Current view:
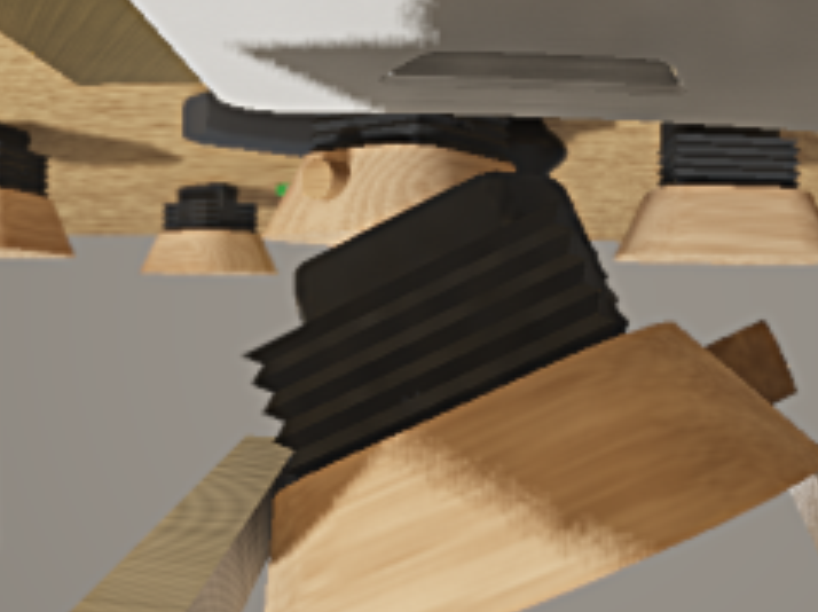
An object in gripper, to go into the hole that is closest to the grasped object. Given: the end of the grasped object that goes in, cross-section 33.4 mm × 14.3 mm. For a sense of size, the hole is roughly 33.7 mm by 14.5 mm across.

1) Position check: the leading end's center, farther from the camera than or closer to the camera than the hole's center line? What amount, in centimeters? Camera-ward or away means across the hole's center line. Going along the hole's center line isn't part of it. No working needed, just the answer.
0.10 cm closer

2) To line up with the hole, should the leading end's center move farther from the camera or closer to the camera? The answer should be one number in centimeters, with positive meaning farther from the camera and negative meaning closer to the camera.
+0.10

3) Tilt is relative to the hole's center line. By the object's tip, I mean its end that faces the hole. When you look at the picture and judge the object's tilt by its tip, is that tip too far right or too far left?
The tip is too far left.

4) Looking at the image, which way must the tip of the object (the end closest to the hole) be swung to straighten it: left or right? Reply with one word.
right

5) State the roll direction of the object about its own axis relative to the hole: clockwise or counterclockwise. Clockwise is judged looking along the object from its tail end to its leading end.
counterclockwise

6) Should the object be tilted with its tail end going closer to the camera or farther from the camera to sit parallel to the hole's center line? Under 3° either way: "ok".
farther

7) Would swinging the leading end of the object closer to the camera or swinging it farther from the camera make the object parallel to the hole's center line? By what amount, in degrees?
12° closer

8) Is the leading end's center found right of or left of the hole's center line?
left

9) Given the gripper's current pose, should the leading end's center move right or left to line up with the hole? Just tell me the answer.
right
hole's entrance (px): (541, 73)
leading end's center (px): (407, 231)
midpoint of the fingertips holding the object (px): (548, 462)
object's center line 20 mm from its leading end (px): (482, 405)
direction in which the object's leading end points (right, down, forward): [-0.39, -0.90, 0.19]
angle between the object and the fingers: 67°
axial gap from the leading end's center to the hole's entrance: 1.76 cm
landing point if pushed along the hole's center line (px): (411, 68)
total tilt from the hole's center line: 27°
